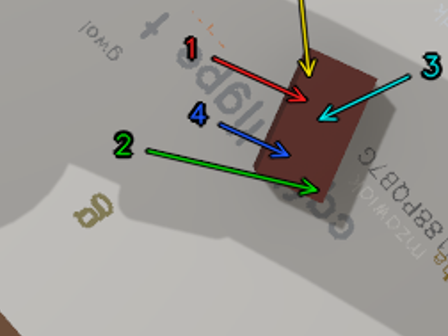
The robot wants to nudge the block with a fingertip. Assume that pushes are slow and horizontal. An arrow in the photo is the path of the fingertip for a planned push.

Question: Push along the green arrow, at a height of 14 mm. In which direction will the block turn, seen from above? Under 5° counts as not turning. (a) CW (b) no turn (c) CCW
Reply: c
